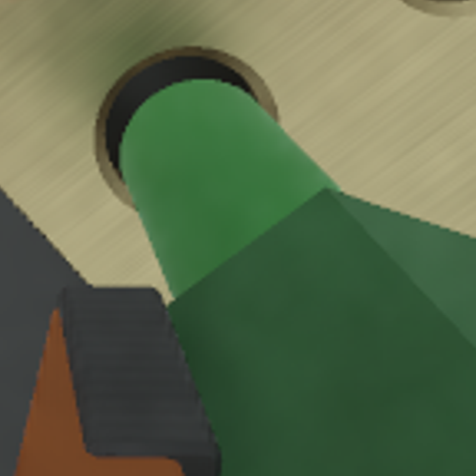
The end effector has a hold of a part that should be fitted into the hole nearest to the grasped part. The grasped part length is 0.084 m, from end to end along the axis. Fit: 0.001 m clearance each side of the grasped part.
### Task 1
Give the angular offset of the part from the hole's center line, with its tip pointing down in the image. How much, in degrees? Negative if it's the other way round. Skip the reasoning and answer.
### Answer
0

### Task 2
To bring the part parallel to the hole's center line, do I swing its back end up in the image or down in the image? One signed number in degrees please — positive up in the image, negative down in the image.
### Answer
0

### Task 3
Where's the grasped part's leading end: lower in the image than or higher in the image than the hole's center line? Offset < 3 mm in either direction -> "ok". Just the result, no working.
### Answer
ok

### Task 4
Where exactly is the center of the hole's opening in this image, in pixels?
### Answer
(186, 137)

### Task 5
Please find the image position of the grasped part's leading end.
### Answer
(197, 153)

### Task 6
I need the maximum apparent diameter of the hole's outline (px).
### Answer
163 px

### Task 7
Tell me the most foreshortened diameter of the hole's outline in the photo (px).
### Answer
149 px

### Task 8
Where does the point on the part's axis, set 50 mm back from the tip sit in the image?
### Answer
(336, 365)

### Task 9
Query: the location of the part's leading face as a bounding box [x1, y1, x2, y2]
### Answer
[120, 79, 274, 224]

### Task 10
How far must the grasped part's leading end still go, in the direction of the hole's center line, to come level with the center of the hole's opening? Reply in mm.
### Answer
6.6 mm

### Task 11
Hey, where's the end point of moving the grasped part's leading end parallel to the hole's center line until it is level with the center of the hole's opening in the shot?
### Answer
(186, 137)

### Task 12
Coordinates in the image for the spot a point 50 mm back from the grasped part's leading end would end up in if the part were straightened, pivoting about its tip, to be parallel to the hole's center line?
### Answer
(332, 365)
